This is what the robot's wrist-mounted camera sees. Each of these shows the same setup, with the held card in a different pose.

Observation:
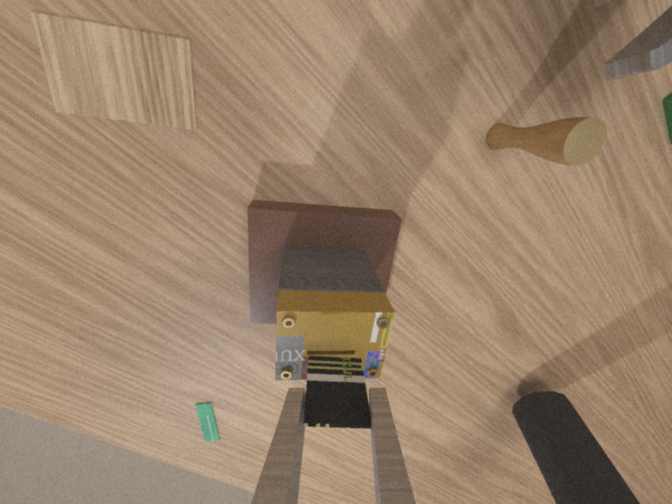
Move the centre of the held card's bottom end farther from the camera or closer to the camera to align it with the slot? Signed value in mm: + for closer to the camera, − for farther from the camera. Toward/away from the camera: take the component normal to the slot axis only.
-8.7

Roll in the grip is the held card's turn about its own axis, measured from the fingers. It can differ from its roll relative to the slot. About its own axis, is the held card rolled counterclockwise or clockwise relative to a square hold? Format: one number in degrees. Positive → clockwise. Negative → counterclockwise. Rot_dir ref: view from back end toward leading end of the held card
+8

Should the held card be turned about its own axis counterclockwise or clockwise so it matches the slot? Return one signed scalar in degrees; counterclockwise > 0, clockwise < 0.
-1

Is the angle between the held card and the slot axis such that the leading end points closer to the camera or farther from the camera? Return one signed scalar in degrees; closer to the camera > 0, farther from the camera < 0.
-3
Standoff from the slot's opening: 12.6 mm

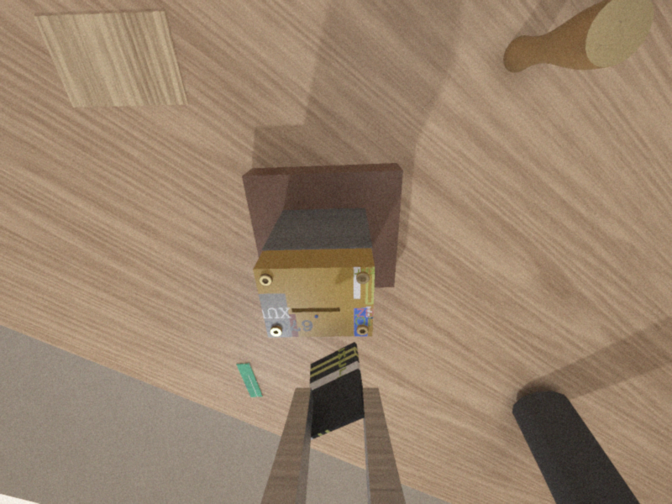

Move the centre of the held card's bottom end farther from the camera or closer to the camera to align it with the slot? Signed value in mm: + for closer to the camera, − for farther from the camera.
+6.0

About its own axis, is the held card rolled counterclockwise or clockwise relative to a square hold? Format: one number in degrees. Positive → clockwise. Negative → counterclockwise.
-32

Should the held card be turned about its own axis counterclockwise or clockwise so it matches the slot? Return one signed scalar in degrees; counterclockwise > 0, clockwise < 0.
-32

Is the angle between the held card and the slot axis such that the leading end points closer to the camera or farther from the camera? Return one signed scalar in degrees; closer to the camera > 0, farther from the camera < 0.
0
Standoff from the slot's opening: 21.4 mm

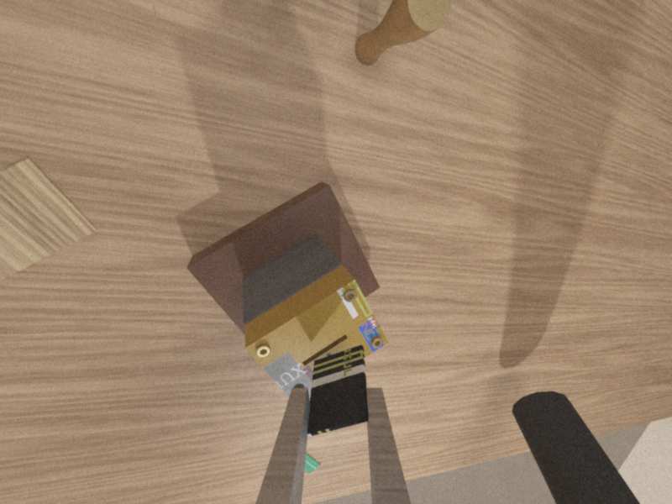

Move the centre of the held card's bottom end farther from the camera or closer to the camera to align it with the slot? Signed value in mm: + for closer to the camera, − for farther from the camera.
-3.3

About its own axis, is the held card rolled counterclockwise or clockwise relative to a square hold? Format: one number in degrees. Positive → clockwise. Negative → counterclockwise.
-25

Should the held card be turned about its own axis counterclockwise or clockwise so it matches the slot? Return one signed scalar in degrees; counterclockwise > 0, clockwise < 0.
-2

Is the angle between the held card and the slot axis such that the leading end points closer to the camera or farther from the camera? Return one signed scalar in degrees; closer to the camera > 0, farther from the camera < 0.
+3
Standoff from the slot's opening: 9.8 mm

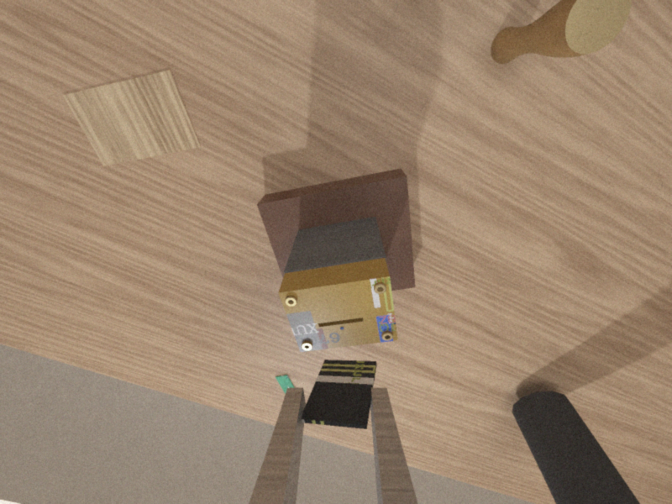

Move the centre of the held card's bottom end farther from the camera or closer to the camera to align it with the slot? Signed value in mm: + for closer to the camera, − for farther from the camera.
-1.5

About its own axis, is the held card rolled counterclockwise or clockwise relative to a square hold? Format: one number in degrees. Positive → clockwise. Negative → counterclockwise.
-7

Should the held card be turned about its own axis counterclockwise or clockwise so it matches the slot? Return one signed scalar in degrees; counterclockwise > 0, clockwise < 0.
0

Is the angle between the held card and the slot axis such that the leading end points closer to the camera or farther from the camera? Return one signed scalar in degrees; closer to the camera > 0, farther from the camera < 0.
-11
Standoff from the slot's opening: 26.7 mm

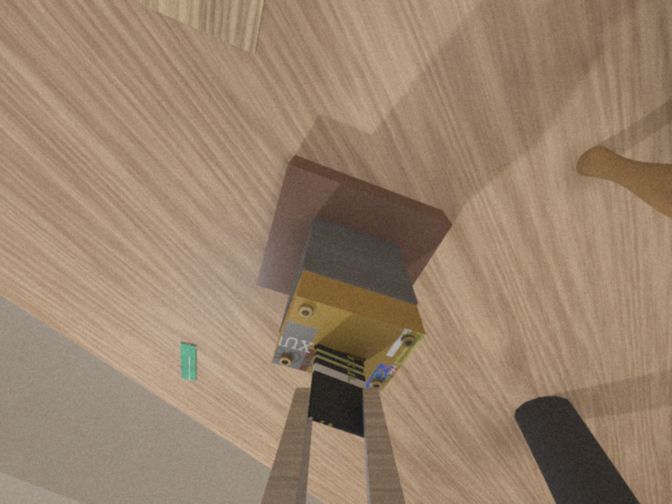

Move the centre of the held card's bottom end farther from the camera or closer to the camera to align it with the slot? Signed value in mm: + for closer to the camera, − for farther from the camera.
0.0

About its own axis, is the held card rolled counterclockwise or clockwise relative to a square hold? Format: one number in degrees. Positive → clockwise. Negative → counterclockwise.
+31

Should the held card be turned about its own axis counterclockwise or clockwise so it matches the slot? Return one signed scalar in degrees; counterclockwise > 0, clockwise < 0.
+9

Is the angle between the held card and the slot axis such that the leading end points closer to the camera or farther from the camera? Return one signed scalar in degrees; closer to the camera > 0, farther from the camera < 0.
-2
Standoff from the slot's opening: 0.2 mm

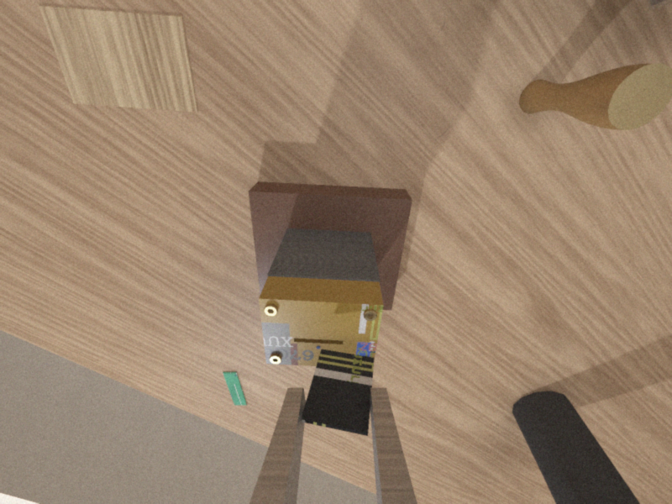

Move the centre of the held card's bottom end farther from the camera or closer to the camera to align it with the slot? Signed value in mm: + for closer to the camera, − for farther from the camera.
-5.7

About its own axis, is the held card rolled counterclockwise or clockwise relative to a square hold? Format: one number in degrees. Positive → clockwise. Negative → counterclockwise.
+4

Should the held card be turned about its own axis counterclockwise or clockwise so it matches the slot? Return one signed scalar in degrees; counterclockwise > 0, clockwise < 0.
-1
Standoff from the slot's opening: 12.0 mm

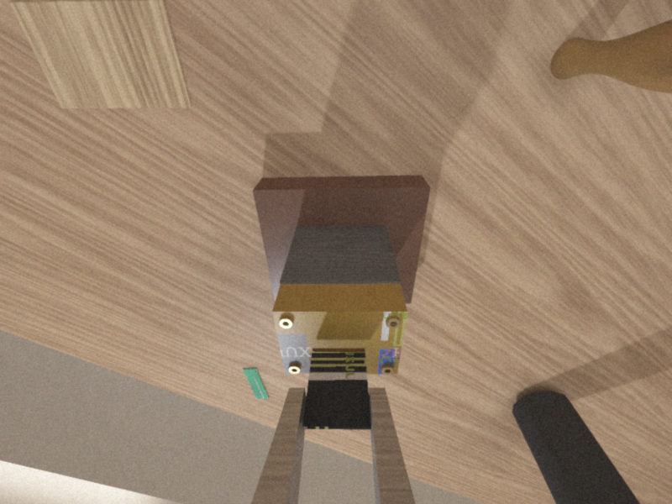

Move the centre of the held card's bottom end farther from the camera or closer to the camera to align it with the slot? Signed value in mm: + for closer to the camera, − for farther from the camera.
-2.7

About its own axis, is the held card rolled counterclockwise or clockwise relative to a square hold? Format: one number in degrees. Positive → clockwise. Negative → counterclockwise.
0

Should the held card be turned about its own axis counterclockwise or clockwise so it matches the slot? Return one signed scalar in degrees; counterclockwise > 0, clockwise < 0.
-1

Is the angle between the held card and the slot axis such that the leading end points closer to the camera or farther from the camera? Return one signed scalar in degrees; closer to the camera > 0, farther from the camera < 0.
-4
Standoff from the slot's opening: 4.1 mm

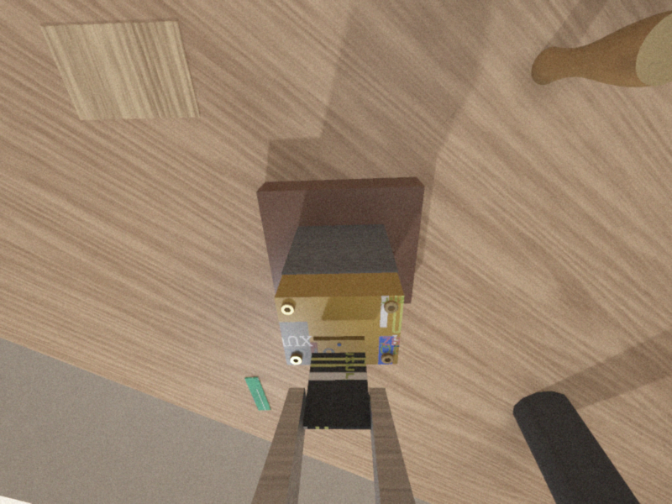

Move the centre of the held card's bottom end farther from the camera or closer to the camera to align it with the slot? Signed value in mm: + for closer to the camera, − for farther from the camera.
0.0

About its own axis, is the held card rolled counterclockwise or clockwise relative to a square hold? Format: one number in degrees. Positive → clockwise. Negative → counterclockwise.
0

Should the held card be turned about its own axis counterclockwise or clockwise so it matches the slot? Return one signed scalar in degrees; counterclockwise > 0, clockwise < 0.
0

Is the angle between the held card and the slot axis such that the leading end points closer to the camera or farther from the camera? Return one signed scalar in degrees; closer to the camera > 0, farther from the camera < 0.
0
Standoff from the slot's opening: 9.2 mm
